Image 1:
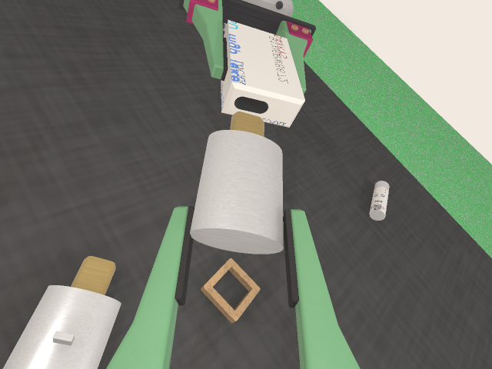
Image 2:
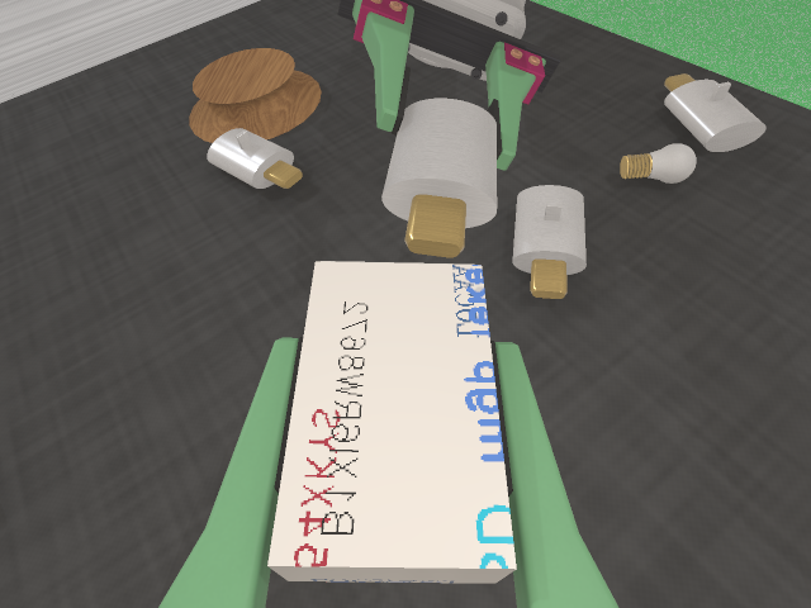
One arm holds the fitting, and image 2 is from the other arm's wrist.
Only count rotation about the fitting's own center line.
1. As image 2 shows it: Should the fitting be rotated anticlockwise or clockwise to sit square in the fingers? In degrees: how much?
clockwise, 15°
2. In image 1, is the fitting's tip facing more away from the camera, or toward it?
away
